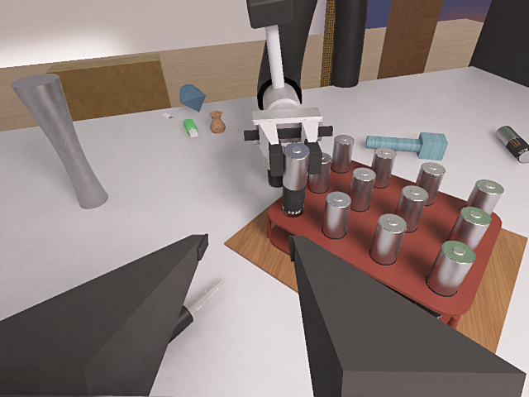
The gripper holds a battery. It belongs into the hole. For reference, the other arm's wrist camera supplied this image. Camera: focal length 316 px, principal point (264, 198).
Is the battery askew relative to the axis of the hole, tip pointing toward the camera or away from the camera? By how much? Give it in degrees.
Away, 10°

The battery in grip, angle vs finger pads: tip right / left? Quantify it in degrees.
0°

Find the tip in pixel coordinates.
(292, 205)

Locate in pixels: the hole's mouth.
(292, 210)

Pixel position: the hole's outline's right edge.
(304, 210)

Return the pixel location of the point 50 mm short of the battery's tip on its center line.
(295, 168)

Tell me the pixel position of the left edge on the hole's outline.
(281, 209)

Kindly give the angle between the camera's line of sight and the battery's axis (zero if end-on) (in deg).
40°

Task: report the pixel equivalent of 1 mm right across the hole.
1.0

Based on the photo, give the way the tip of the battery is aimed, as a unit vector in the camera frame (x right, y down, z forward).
[0.02, 0.65, 0.76]

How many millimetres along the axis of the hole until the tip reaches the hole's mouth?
5.9 mm

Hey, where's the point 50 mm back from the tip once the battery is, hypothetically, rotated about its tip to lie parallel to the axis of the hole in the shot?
(294, 162)

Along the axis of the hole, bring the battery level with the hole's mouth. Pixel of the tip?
(292, 210)
